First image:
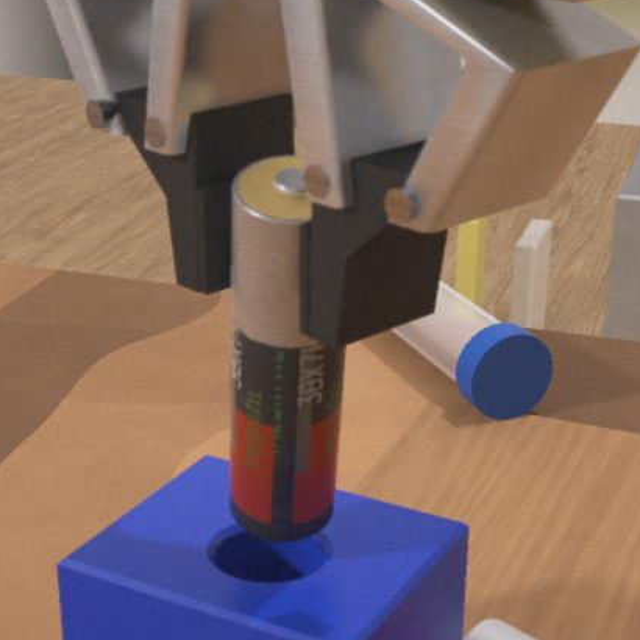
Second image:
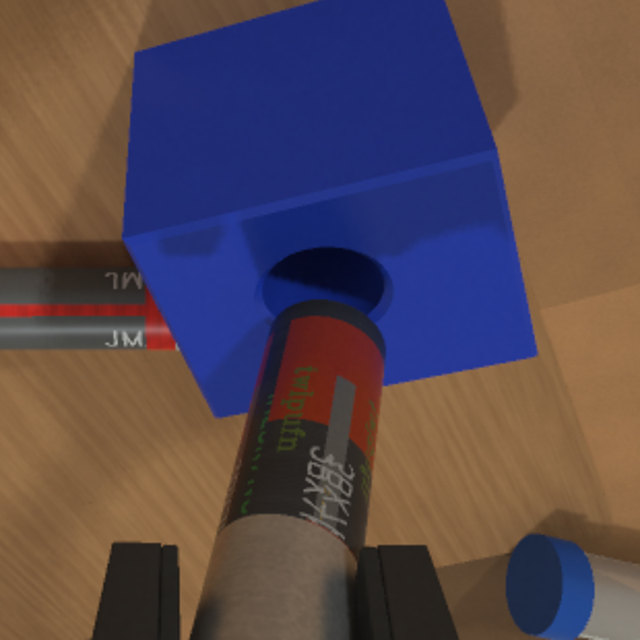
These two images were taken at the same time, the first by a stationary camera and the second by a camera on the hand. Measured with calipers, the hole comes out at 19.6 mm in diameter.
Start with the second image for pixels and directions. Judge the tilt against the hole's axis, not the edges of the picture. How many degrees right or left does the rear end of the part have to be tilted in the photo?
11° right.

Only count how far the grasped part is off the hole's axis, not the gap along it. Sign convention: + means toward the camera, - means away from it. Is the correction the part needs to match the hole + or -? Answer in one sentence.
The correction is +.

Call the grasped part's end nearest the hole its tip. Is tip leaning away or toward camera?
away

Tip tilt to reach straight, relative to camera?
11° toward the camera.

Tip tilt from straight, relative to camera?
11° away from the camera.
